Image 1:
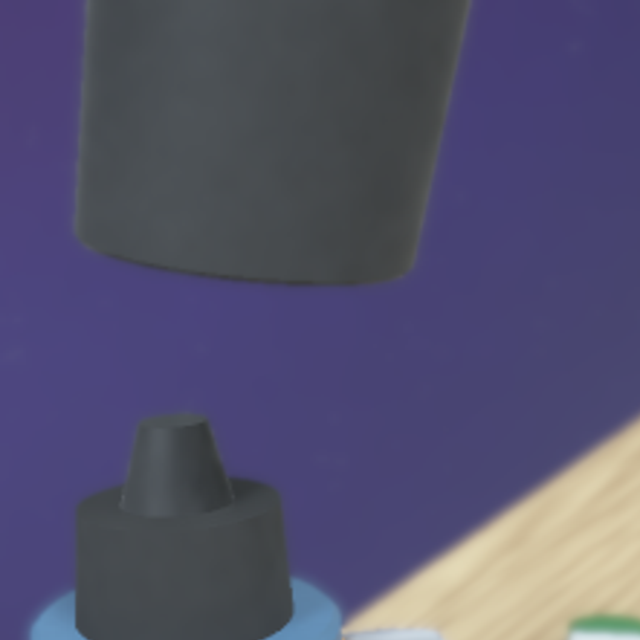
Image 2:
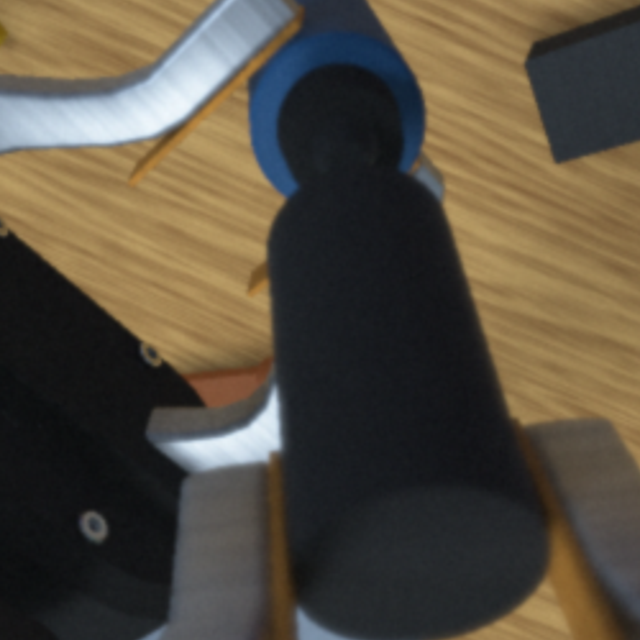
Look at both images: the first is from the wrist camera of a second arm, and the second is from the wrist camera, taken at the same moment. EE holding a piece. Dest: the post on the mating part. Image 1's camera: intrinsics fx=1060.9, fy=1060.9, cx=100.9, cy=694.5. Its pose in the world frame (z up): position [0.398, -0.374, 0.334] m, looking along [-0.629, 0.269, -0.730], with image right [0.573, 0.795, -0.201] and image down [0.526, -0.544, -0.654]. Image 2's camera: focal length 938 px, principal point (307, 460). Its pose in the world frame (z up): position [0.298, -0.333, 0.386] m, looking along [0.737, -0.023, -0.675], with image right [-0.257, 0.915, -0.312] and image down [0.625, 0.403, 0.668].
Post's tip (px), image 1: (172, 420)
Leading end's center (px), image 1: (241, 251)
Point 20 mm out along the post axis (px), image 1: (151, 45)
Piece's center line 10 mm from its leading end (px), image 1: (270, 38)
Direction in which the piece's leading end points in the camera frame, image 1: [-0.07, 0.84, 0.53]
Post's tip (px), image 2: (349, 163)
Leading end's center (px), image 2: (358, 247)
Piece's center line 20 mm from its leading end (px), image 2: (383, 379)
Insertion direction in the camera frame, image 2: [-0.06, -0.58, 0.81]
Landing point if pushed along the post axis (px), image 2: (348, 212)
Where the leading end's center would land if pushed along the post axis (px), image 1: (246, 425)
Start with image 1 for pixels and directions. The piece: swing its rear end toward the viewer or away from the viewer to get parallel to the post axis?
Away
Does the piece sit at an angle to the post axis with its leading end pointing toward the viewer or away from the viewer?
Away
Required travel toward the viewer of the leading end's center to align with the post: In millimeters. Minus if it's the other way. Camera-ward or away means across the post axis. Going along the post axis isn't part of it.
-3.1
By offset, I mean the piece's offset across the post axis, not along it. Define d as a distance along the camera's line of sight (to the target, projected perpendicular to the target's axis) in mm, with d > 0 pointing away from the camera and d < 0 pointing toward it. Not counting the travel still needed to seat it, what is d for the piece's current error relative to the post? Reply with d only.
-3.1
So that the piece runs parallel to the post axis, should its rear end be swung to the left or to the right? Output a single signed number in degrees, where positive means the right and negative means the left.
-10
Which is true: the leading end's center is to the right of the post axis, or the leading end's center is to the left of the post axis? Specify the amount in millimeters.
4.4 mm right
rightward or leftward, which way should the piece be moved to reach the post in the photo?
leftward
